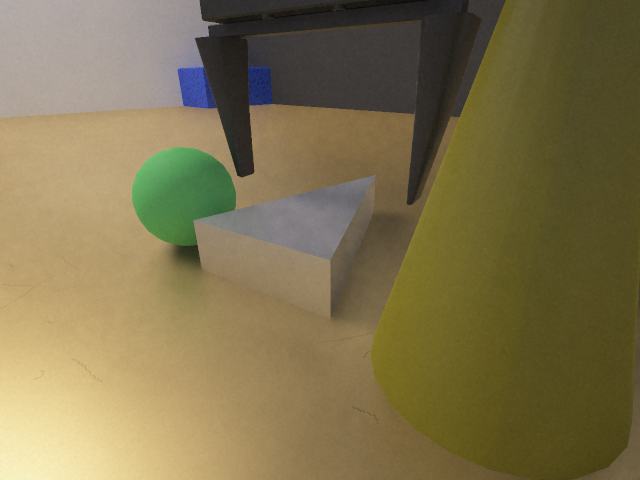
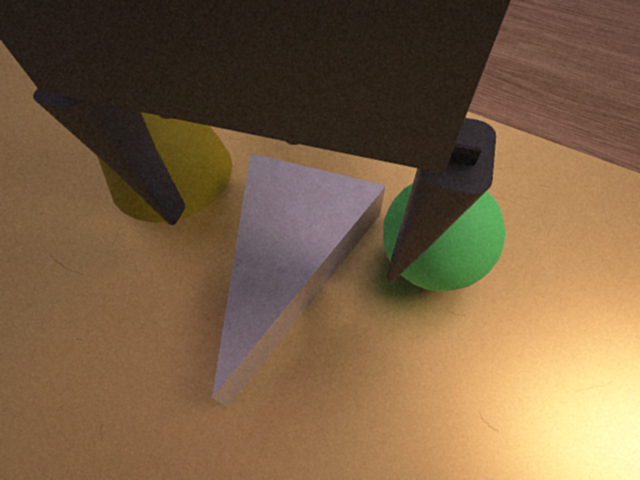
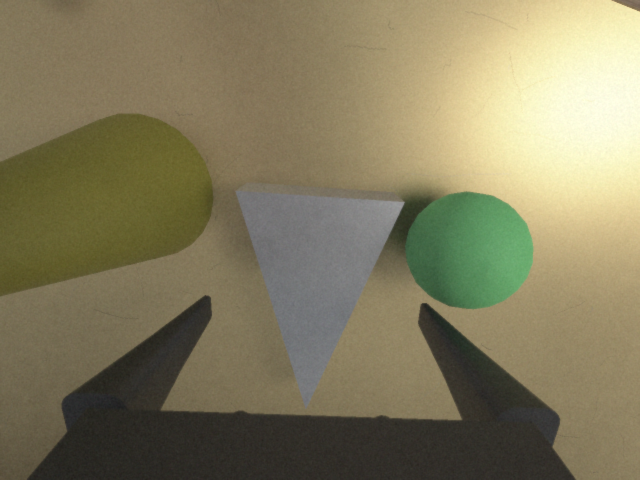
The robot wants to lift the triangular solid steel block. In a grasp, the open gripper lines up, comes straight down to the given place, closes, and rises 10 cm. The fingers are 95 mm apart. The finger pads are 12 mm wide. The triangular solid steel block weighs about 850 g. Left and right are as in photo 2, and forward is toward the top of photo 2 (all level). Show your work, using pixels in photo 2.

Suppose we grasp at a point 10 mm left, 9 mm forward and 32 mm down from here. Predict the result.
Open fingertips: (185, 236) and (357, 282)
Their height above the table: 2 mm
Way in: clear.
The fingers overlap it by 23 mm from their tips.
Width at the pads: 47 mm
Once gripped, the pads press on it about 20° from head-on.
Weight: about 850 g
Center of mass: (291, 242), 7 mm horizontally from the middle of where it's gripped
The pads can hold that.
Answer: It's held firmly, and lifts cleanly.
